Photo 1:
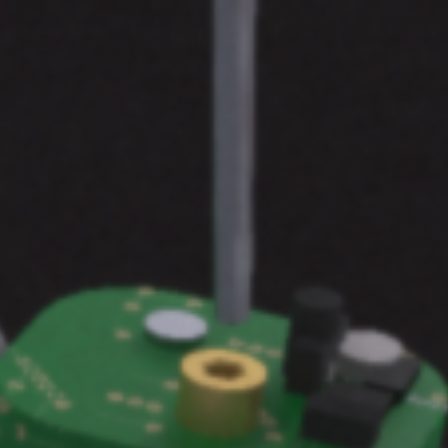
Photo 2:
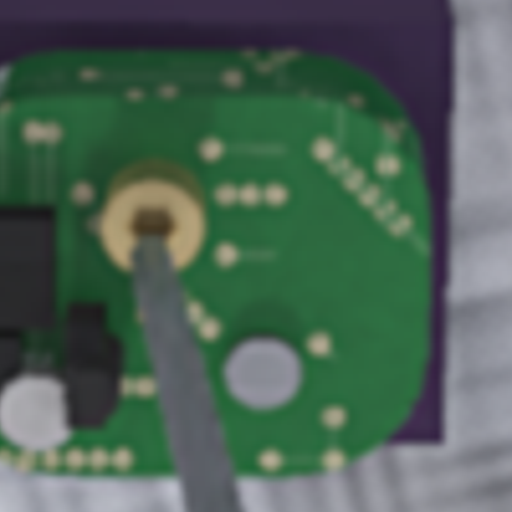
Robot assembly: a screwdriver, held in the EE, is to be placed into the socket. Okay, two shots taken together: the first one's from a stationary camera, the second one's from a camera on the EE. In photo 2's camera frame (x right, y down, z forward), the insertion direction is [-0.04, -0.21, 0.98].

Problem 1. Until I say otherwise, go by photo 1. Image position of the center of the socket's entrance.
(224,369)

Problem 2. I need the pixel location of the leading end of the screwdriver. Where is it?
(232,318)

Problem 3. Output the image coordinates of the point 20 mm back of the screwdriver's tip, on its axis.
(233,135)

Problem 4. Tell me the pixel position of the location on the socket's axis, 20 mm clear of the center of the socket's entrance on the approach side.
(253,185)

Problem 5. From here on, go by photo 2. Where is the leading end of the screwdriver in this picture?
(149,253)

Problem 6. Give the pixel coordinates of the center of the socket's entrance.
(152,228)

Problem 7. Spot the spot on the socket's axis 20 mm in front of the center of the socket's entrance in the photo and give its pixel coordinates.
(142,323)

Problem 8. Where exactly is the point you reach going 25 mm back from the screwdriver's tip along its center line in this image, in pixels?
(173,347)

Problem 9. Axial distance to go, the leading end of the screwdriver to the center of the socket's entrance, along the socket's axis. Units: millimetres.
6 mm

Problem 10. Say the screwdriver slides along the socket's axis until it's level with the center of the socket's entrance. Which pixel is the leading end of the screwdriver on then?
(152,228)

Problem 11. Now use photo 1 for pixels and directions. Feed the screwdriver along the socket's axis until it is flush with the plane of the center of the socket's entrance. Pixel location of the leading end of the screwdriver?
(223,369)

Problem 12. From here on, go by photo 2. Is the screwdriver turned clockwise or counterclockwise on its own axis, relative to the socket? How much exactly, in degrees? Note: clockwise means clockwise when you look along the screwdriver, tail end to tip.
Unclear from this view: probably between 21° clockwise and 9° counterclockwise. A closer look or another angle would help.

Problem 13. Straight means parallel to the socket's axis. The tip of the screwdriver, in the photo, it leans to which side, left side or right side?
left

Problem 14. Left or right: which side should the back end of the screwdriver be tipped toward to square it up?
Left

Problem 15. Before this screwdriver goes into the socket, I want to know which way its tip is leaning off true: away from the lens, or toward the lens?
Away from the lens
